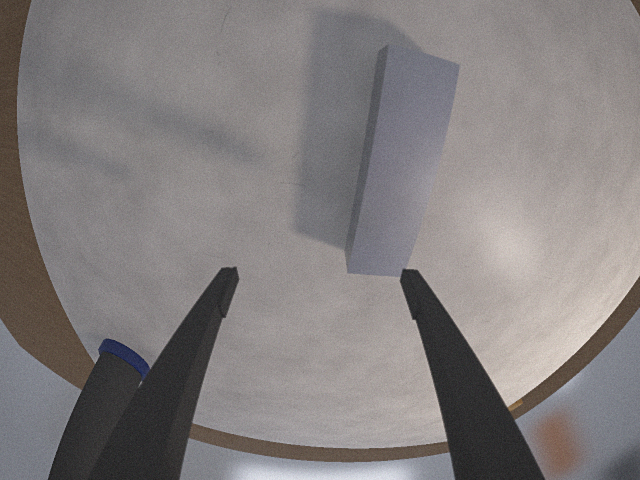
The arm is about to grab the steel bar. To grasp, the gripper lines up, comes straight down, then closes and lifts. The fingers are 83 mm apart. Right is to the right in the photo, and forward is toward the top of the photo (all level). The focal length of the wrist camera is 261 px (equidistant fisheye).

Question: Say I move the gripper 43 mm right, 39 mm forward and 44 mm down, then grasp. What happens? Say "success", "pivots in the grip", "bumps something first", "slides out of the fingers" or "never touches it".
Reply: success

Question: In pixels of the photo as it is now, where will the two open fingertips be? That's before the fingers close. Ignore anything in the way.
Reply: [323, 169] and [456, 177]

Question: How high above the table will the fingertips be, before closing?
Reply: 13 mm
